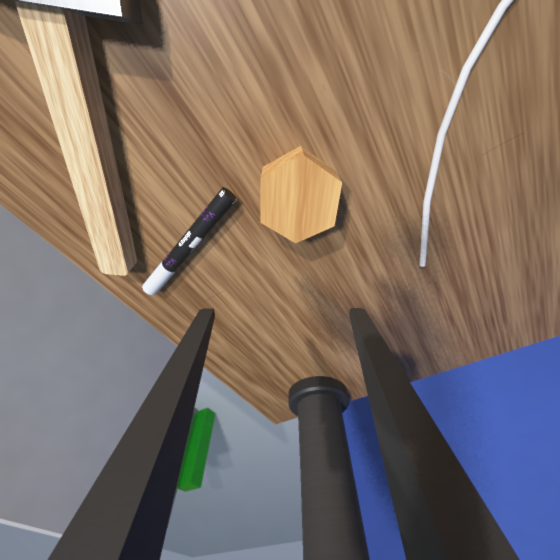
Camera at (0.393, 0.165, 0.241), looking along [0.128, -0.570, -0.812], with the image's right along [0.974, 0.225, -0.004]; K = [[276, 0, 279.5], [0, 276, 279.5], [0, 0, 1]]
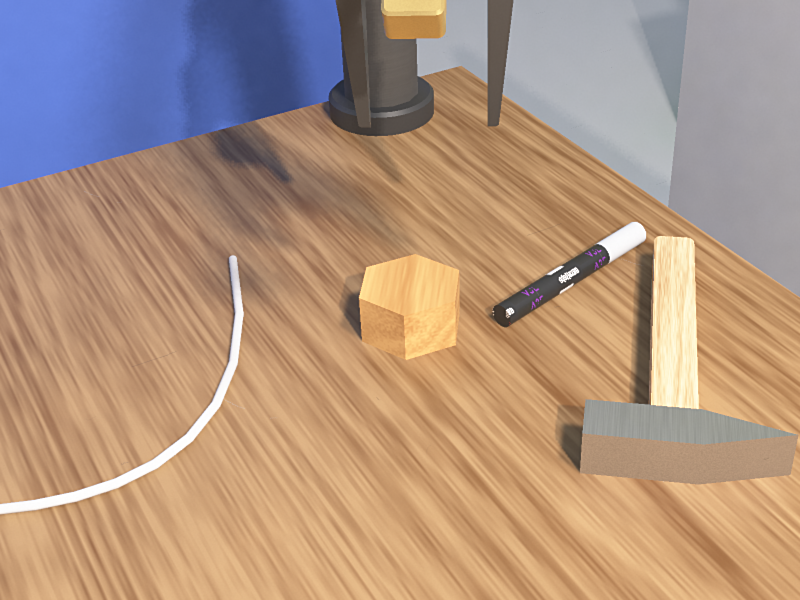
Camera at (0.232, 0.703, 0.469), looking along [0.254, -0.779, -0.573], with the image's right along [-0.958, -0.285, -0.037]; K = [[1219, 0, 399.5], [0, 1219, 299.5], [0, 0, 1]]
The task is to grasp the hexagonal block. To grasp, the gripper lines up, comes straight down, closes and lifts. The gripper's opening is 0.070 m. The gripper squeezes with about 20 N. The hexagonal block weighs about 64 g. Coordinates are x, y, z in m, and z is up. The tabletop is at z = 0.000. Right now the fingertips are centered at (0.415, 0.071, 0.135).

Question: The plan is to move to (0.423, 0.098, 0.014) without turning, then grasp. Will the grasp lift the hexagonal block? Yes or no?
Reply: Yes
